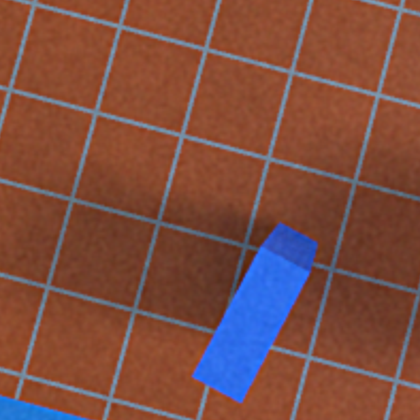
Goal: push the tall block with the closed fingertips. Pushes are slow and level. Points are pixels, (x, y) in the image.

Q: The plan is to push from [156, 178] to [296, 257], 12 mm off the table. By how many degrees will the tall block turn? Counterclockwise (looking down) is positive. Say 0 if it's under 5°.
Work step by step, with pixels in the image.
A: In the image, it goes mostly right.
The center of mass is at [262, 301]. Projected to the push's height, it's at [270, 287].
The push's line passes above the center of mass.
Pushing right, above the center of mass, turns it clockwise.
Answer: -39
